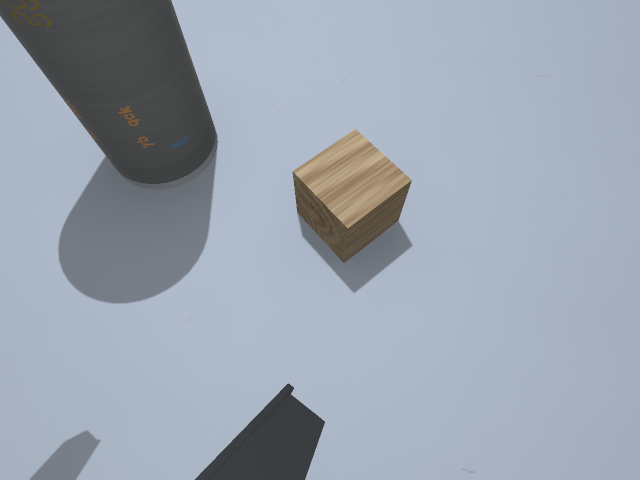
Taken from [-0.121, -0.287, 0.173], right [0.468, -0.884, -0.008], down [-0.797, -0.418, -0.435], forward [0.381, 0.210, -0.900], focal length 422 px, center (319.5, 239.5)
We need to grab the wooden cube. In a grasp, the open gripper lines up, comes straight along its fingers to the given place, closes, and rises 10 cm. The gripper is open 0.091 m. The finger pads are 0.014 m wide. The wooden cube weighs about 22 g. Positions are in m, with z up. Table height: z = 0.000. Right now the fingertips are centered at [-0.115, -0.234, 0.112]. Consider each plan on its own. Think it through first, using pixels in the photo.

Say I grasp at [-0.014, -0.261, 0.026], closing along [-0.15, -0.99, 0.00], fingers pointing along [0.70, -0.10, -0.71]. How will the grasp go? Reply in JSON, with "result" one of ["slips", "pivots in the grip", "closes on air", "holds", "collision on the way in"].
Open fingertips: [300, 115] and [484, 219]
Their height above the table: 0.026 m
Way in: clear.
The fingers overlap it by 0.018 m from their tips.
Width at the pads: 0.037 m
Once gripped, the pads press on it about 10° from head-on.
Weight: about 22 g
Center of mass: [349, 197]
The pads can hold that.
Answer: {"result": "holds"}

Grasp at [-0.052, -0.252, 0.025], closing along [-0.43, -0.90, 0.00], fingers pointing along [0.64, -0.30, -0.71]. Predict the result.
Open fingertips: [261, 152] and [401, 317]
Their height above the table: 0.025 m
Way in: clear.
The fingers overlap it by 0.004 m from their tips.
They only catch its edge, so the first finger pushes it aside.
Answer: A finger catches its edge, and pushes it aside.
